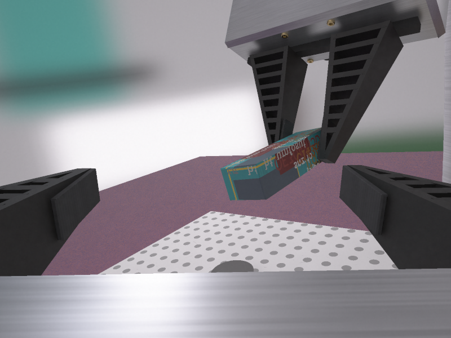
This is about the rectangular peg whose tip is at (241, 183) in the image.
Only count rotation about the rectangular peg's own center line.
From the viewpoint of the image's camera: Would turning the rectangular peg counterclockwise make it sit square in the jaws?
no
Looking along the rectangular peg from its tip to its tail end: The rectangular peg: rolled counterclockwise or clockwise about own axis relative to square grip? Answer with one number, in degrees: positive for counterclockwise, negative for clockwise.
8.2
